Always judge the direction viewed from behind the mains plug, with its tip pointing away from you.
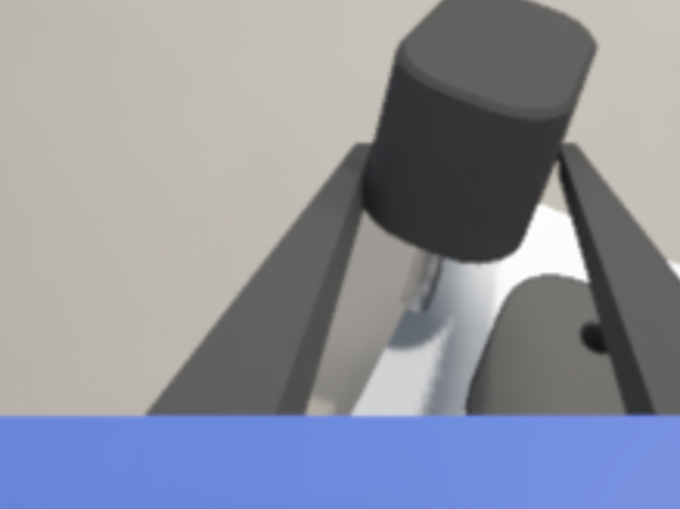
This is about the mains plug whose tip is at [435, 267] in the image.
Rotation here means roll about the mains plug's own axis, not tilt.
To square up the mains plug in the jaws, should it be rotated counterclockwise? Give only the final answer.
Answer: Yes
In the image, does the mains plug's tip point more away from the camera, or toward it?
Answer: Away
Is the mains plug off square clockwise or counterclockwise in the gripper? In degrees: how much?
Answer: Clockwise, 16 degrees
